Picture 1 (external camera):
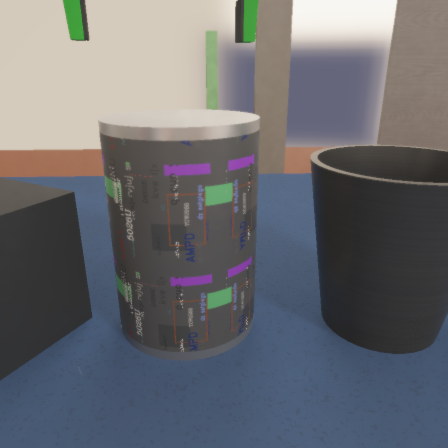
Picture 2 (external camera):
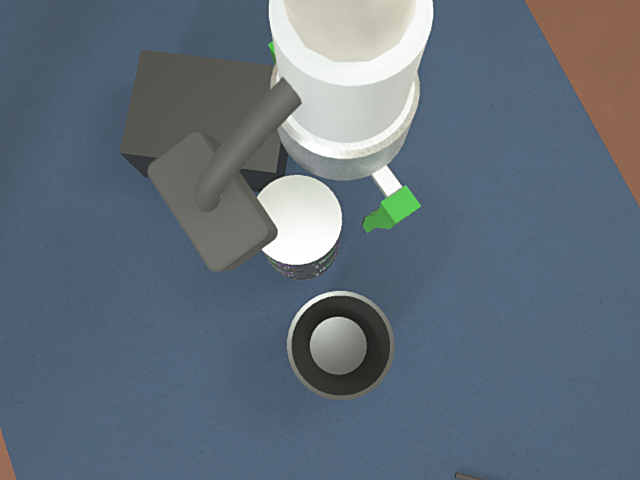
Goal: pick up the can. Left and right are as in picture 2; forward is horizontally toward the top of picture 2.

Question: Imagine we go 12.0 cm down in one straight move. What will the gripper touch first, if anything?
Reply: Nothing
